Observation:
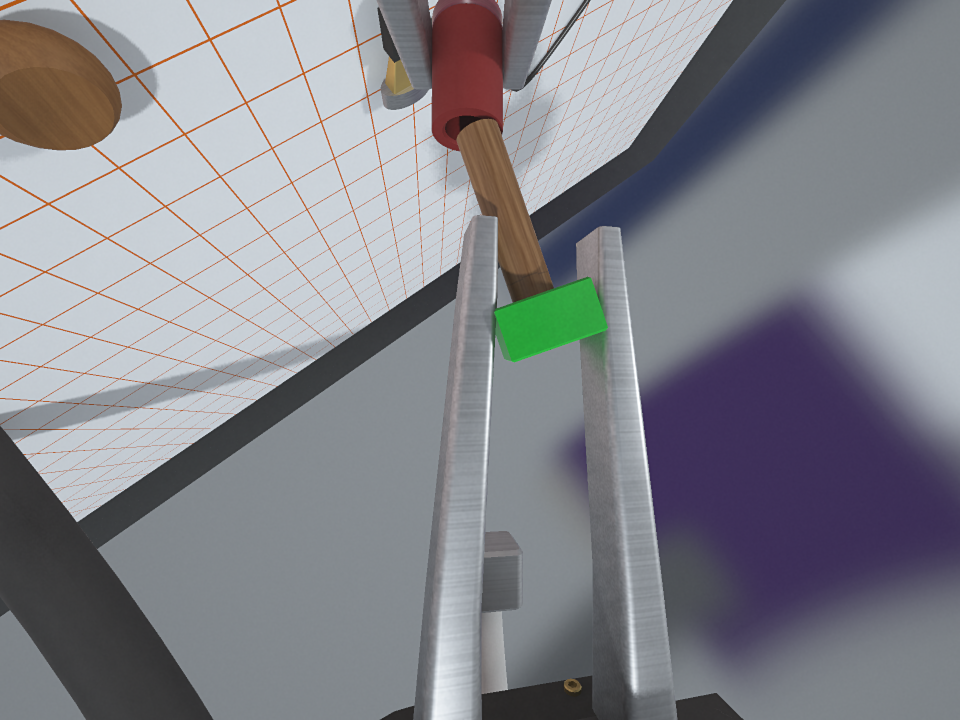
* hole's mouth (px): [467, 131]
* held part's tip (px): [477, 133]
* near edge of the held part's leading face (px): [478, 120]
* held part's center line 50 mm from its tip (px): [546, 334]
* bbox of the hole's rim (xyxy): [445, 117, 489, 144]
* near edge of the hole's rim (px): [467, 117]
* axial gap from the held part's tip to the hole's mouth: 0.19 cm
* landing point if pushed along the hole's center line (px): [477, 125]

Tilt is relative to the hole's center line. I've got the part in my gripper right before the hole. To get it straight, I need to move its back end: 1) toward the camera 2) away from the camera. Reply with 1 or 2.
1

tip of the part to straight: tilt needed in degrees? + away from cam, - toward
+4°

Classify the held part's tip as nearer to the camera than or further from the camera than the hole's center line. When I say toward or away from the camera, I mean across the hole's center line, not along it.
nearer

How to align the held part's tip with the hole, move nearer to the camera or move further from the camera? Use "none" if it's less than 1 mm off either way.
further

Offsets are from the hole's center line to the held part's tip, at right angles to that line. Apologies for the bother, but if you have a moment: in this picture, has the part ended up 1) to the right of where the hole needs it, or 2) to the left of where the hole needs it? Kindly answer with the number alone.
1

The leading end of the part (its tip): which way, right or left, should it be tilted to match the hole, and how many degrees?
Right, 19°

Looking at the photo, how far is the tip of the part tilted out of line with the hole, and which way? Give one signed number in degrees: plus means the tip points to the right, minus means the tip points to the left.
-19°
